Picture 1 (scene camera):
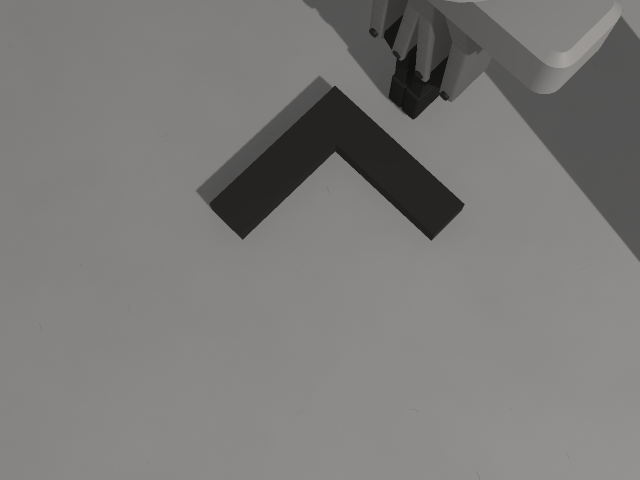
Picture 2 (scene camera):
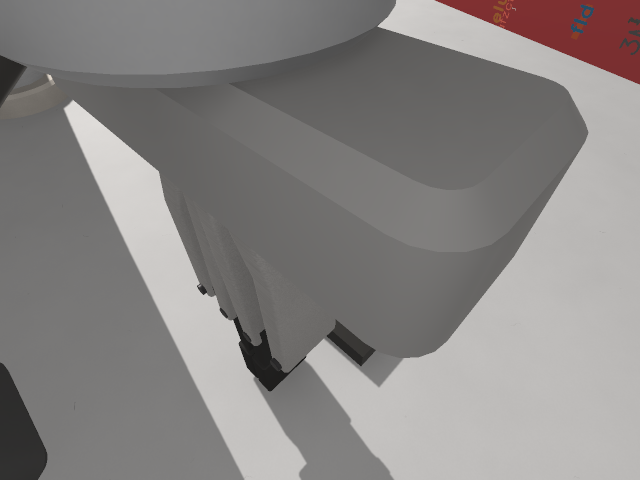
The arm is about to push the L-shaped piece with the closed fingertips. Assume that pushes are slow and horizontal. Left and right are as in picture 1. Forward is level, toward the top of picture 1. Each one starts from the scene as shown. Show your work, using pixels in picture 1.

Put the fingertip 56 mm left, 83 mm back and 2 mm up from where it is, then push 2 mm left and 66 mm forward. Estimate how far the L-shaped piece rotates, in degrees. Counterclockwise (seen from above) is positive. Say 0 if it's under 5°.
Center of mass: (336, 168)
Path: (306, 248) to (302, 122)
Looking along the push, its line passes 16 mm left of the center of mass.
Pushing on the left turns it clockwise.
Answer: -33

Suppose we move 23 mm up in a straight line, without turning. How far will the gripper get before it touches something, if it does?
Path of the gripper's tip: (416, 93) to (421, 74)
Height above the table: 4 mm to 27 mm
Nothing is in the way.
Answer: All the way

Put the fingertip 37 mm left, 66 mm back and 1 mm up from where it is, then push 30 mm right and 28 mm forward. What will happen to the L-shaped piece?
Center of mass: (336, 168)
Path: (345, 216) to (405, 162)
Looking along the push, its line passes 21 mm right of the center of mass.
Pushing on the right turns it counterclockwise.
Answer: It slides, and turns counterclockwise by about 20° (seen from above).

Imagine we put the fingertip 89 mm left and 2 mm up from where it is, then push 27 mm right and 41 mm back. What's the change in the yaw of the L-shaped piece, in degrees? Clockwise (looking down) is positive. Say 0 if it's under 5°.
Center of mass: (336, 168)
Path: (242, 91) to (295, 168)
Looking along the push, its line passes 17 mm right of the center of mass.
Pushing on the right turns it counterclockwise.
Answer: -6

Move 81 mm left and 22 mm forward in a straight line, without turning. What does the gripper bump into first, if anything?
Path of the gripper's tip: (416, 93) to (259, 53)
Height above the table: 4 mm to 4 mm
After 34 mm, a finger hits the L-shaped piece at (337, 93).
Answer: The L-shaped piece
